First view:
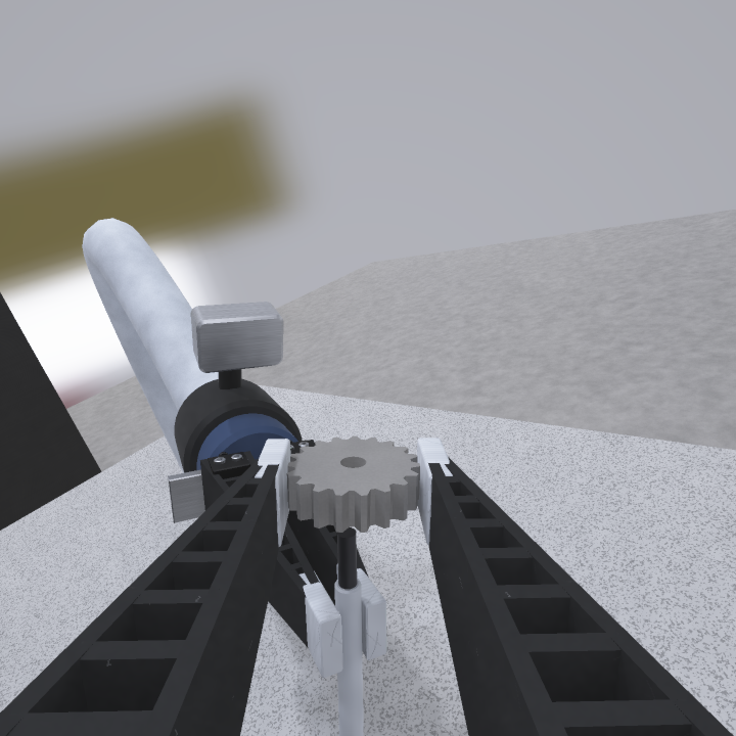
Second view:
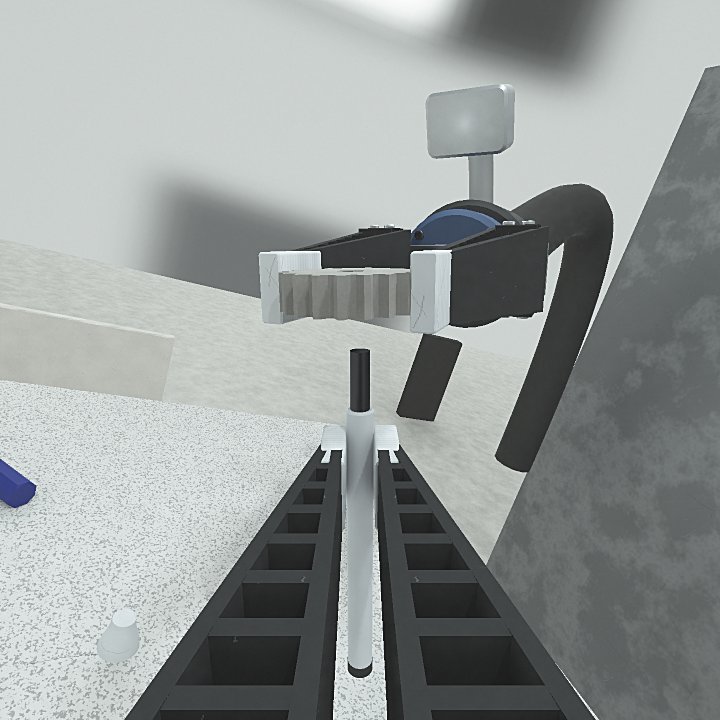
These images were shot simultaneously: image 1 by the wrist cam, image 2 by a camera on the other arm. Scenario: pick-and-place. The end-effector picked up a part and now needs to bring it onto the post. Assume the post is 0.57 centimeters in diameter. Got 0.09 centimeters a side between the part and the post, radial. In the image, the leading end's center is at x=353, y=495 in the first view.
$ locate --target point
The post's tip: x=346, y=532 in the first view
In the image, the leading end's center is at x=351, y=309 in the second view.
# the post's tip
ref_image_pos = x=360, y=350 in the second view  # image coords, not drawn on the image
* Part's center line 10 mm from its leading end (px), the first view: x=353, y=463
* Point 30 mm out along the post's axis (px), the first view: x=344, y=437
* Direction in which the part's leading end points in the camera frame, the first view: [-0.01, 0.97, 0.25]
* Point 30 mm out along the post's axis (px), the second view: x=360, y=241
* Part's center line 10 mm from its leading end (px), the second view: x=350, y=272
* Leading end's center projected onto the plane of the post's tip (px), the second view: x=351, y=350
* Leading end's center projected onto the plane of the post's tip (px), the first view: x=354, y=530
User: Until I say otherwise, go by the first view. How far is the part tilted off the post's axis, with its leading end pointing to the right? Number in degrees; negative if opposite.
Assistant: -1
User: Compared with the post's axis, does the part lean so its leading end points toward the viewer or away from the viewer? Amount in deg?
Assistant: 1° away
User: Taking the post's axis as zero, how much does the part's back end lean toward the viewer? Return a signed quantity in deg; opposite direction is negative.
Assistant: 1
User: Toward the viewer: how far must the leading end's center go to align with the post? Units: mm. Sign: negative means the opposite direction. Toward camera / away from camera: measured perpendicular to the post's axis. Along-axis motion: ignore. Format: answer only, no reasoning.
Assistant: 1.0
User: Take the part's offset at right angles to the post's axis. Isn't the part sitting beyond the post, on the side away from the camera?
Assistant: Yes
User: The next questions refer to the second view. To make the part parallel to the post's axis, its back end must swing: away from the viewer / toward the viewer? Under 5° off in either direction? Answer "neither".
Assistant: neither
